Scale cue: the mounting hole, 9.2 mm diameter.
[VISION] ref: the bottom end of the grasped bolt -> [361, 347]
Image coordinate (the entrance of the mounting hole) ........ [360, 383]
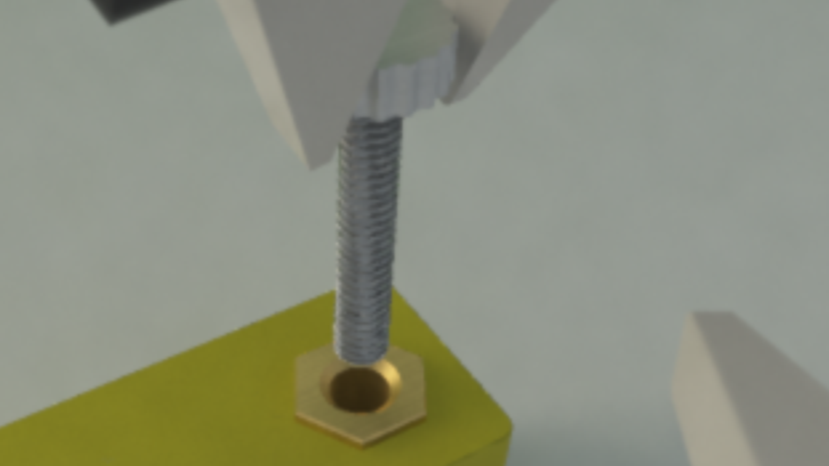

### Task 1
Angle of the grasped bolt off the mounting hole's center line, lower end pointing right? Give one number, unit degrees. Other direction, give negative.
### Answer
0
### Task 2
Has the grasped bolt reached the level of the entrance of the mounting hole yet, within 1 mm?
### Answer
No
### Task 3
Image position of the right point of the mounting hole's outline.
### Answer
[391, 385]
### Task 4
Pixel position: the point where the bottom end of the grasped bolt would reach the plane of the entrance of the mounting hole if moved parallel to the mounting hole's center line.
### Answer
[359, 382]
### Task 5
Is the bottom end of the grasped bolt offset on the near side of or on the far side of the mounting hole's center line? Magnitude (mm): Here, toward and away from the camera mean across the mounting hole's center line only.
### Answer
Far side, 0.2 mm
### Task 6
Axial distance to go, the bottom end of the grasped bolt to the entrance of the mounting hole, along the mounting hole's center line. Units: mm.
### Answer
7.6 mm
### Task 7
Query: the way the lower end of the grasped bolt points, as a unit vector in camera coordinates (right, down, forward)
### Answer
[0.00, 0.70, 0.71]
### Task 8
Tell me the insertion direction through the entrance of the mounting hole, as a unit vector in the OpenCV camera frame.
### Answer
[0.00, 0.70, 0.71]
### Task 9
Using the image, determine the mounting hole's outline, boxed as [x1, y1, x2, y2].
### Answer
[329, 360, 391, 407]
